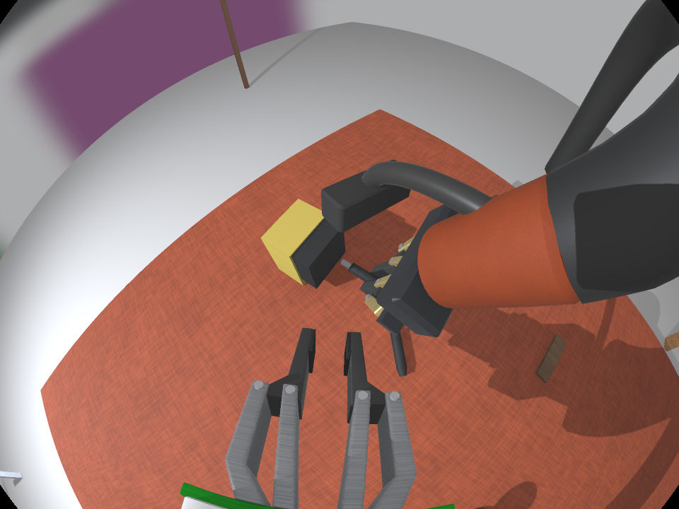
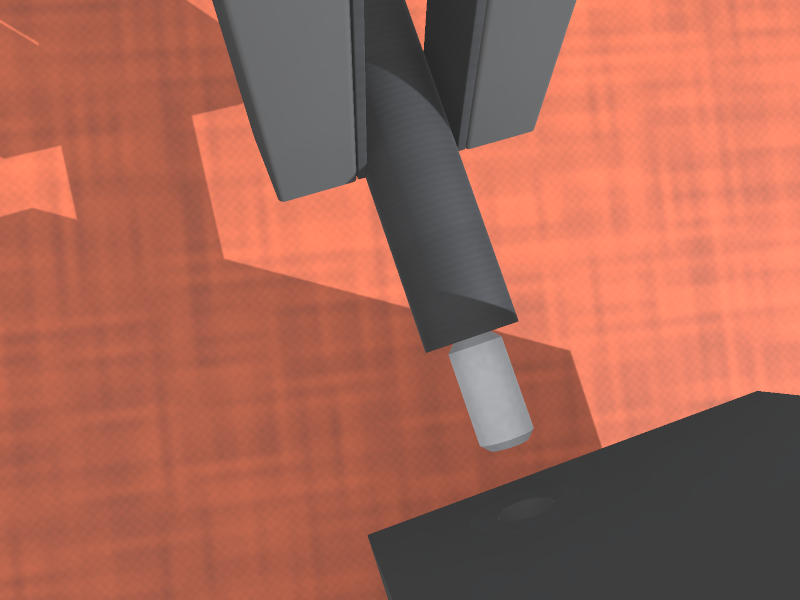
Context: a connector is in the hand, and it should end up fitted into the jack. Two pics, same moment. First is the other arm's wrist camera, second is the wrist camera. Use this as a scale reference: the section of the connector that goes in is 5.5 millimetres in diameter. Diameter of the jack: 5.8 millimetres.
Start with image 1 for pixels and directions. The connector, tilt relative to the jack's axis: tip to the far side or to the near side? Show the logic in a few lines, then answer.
If it were straight, the connector would be seen about 72° from end-on
It's seen about 76° from end-on
Its back end leans 76 - 72 = 4° to the far side, so its tip points to the near side
=> near side
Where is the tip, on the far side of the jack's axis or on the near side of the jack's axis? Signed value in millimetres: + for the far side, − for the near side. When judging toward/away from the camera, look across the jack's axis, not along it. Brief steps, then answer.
Image 1: tip at (341, 261), jack at (336, 257)
Image 2: tip at (509, 444), jack at (525, 509)
Let g be the gap along the axis, d the offset away from image 1's camera, and s the offset downward in image 1
s ≈ 0.1 mm
In image 1 it looks 6.0 mm out along the axis: 0.94 g + 0.33 d = 6.0
In image 2 it looks 0.5 mm across the axis (right is positive): -0.57 d + 0.82 s = 0.5
Solving: g = 6.6 mm, d = -0.7 mm
=> -0.7
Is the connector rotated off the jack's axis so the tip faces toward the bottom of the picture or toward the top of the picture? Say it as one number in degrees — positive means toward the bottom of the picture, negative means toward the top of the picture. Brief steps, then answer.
Tip at (341, 261)
30 mm back along its center line: (368, 277)
If it were straight, that would be at (368, 276)
The difference has a component of 0.7 px toward the bottom of the picture
At about 1.08 px/mm, that's 0.7 / 1.08 = 0.6 mm
Its back end leans asin(0.6 / 30) = 1° that way, so its tip points toward the top of the picture
=> -1
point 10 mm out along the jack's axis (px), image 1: (344, 262)
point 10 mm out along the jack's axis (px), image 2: (493, 411)
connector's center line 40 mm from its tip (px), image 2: (377, 65)
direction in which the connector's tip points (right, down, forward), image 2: [0.32, 0.94, -0.08]
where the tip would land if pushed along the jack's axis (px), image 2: (530, 509)
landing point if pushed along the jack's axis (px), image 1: (335, 257)
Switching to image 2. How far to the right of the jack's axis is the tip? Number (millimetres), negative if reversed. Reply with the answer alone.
0.5
